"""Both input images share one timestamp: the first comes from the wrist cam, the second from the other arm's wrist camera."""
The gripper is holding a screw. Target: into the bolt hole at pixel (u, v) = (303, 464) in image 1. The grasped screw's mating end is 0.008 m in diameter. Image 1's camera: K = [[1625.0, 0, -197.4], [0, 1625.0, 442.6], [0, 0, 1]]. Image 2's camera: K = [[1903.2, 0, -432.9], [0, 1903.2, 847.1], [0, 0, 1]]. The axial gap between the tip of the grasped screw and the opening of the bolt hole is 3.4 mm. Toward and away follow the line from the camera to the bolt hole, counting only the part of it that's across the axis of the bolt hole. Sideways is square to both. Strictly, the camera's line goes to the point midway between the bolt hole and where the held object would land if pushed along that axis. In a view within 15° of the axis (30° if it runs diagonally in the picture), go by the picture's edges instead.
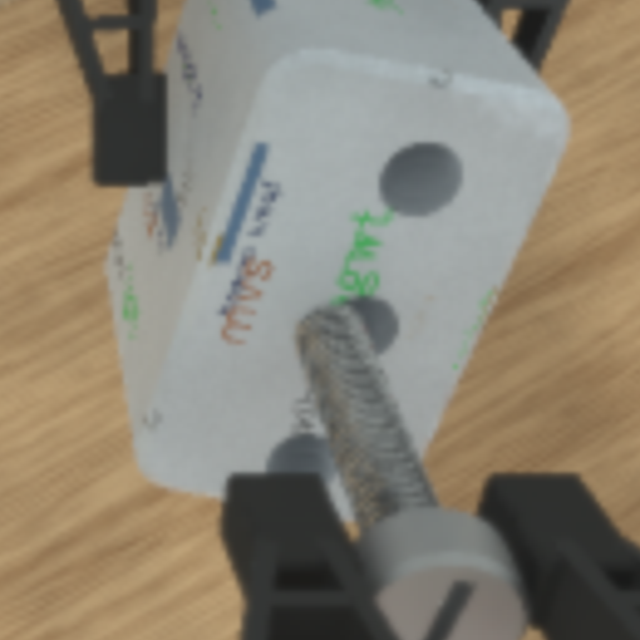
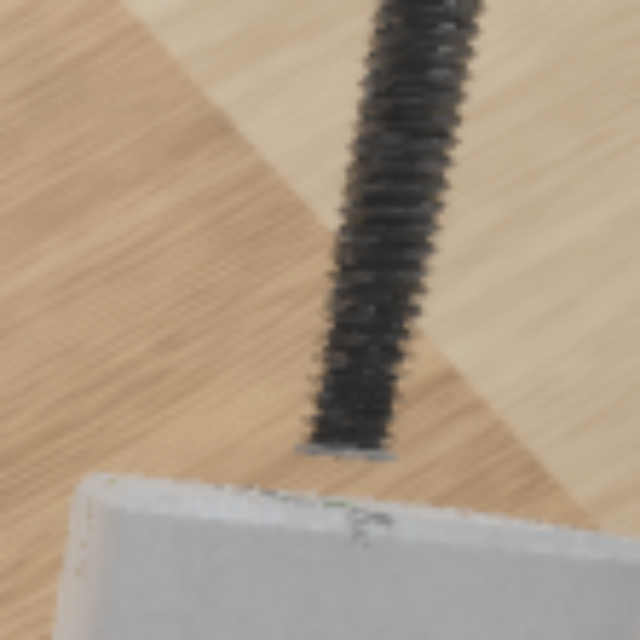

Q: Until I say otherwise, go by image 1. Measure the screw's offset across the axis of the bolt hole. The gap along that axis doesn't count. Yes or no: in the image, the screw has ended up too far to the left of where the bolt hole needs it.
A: No

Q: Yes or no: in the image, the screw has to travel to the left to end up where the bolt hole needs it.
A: Yes

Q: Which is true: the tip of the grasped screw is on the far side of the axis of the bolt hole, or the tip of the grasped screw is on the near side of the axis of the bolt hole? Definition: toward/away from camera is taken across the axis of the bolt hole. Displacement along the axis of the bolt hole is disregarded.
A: Near side

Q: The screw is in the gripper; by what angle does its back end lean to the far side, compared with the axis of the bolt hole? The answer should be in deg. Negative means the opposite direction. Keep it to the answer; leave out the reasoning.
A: 0.0

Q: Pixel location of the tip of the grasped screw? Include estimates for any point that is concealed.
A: (327, 331)

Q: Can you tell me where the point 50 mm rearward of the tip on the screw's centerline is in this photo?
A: (432, 603)

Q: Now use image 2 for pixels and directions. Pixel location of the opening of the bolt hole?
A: (242, 488)

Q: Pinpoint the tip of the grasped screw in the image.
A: (344, 457)

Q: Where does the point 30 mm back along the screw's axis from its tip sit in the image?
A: (421, 45)

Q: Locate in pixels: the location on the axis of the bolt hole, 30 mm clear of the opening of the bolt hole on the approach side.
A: (304, 130)

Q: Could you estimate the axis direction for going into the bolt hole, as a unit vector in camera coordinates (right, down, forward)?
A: [-0.09, 0.97, 0.23]

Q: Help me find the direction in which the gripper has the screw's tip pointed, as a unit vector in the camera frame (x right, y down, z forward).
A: [-0.09, 0.97, 0.23]

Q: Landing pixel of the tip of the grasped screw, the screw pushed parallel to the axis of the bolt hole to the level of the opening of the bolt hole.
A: (336, 501)

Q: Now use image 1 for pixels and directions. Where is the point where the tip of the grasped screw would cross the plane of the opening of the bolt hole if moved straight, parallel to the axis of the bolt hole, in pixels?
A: (322, 317)
